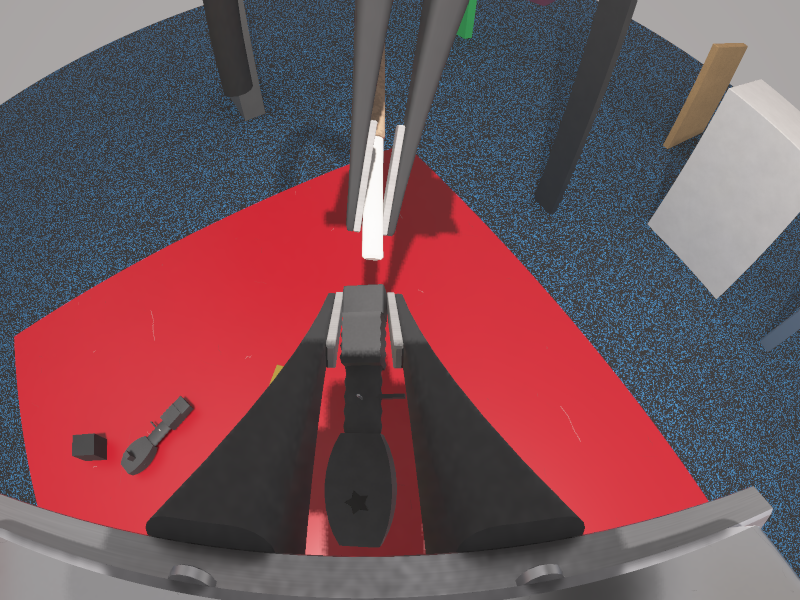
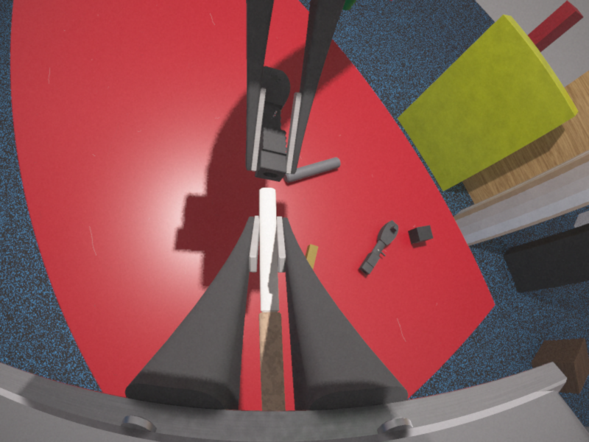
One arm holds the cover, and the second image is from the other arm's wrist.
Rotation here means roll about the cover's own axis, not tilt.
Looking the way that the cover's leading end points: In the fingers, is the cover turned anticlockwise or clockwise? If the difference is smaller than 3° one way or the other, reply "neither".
anticlockwise
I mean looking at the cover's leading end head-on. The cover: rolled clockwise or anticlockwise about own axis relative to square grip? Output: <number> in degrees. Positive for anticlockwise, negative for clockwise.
-11
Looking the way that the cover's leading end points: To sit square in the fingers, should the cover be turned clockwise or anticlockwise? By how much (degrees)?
clockwise, 11°
